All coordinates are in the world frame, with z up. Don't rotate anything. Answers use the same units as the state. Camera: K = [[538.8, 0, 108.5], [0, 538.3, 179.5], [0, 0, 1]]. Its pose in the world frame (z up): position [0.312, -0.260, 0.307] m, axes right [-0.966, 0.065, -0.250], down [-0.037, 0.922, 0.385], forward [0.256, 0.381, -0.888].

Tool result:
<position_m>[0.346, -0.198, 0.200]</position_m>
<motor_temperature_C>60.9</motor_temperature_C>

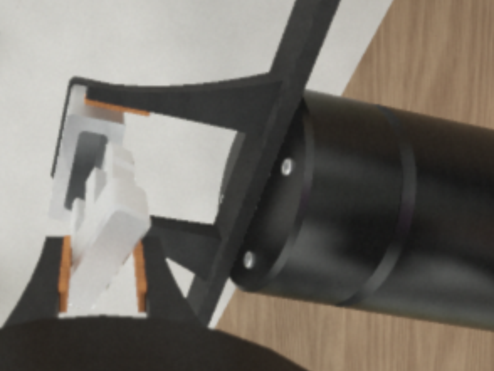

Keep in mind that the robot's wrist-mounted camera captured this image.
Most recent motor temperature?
60.9 C
